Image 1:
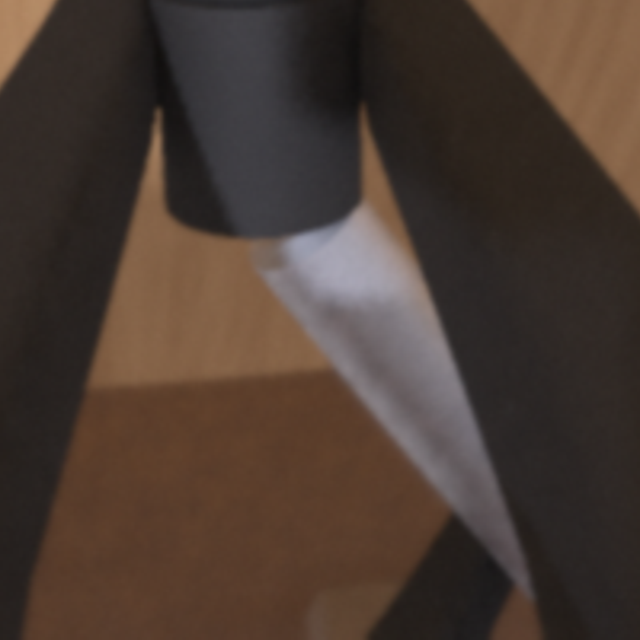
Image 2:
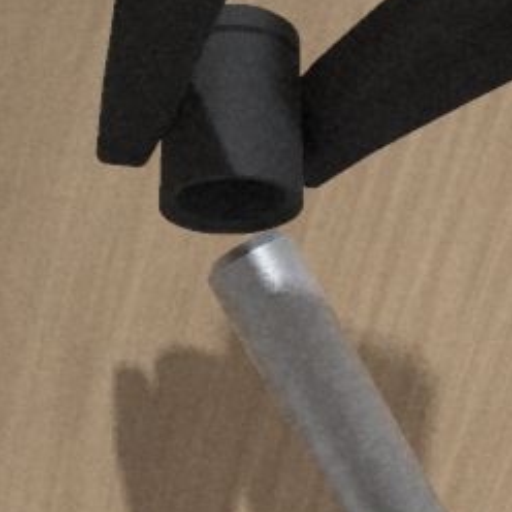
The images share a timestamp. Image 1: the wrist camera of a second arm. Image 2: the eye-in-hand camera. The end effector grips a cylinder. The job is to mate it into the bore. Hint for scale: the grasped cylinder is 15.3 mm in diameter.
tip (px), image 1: (294,213)
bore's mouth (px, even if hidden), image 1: (263,197)
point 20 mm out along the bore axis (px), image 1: (270,348)
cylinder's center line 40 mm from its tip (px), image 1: (464,428)
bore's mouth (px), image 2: (231,206)
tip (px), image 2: (242,247)
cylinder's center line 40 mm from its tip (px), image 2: (365,462)
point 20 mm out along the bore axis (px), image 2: (232,329)
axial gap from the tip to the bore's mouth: 4.5 mm
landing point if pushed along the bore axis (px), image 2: (242,221)
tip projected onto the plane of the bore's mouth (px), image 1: (293,177)
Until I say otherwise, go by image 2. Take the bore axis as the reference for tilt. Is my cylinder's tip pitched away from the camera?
No.
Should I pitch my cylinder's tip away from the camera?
Yes.
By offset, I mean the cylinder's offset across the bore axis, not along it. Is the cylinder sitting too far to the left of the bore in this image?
No
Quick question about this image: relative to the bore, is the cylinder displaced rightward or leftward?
It's displaced rightward.
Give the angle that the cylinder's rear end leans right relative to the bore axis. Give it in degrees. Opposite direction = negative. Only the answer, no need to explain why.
29
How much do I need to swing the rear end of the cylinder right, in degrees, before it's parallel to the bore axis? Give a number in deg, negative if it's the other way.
-29
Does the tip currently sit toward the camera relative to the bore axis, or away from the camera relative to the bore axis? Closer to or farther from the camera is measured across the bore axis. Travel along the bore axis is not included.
away
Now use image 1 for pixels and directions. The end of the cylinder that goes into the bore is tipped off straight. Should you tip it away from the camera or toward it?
away
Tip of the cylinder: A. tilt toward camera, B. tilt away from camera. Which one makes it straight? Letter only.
B
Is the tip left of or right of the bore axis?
right
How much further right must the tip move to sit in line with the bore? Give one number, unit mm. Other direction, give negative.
-3.5
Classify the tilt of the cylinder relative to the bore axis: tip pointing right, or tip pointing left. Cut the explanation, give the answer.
left
